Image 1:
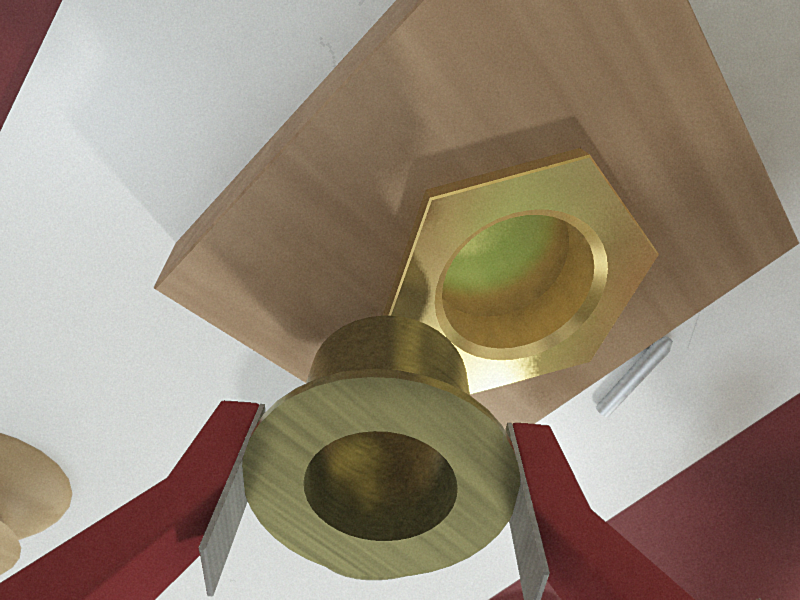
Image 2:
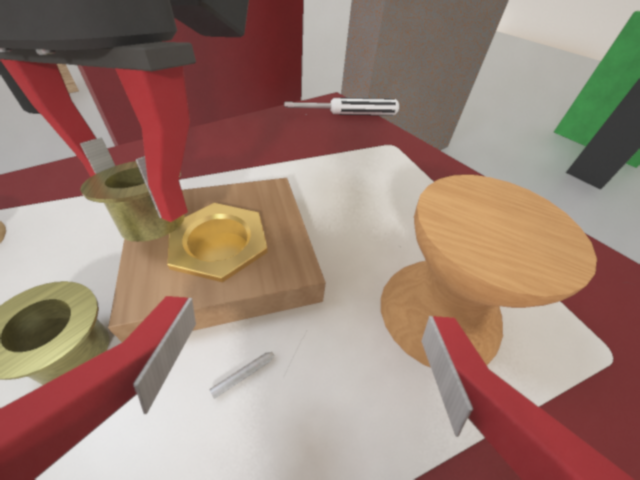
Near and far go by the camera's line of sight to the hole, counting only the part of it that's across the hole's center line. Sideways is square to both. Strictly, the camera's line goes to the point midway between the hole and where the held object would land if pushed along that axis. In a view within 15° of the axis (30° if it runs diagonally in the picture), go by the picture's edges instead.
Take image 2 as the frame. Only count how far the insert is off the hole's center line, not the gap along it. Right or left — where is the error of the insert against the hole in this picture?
Left
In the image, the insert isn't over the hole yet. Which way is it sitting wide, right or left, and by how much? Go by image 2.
Left, 29.6 mm
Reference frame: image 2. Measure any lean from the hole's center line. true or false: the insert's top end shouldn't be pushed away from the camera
true
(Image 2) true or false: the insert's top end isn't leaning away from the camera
false
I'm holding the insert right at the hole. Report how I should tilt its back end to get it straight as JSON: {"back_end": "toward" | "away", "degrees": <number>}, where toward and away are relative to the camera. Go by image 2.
{"back_end": "toward", "degrees": 12}
